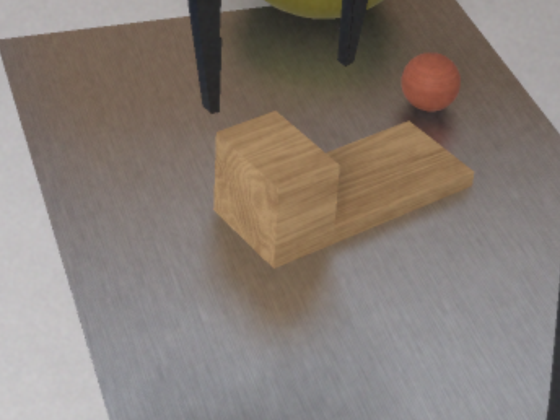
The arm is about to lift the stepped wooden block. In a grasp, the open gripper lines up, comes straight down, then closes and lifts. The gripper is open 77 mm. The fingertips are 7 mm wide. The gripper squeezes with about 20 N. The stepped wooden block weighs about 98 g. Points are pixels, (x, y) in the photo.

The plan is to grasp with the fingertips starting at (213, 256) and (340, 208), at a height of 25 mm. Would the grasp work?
No.
